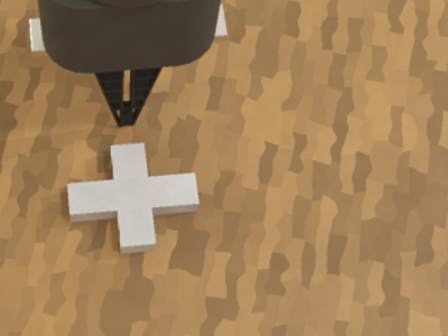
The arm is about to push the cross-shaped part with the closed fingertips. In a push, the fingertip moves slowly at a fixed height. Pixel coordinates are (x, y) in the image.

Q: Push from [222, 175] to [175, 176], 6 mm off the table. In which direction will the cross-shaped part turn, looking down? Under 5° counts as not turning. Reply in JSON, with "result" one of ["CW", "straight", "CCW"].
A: {"result": "CCW"}
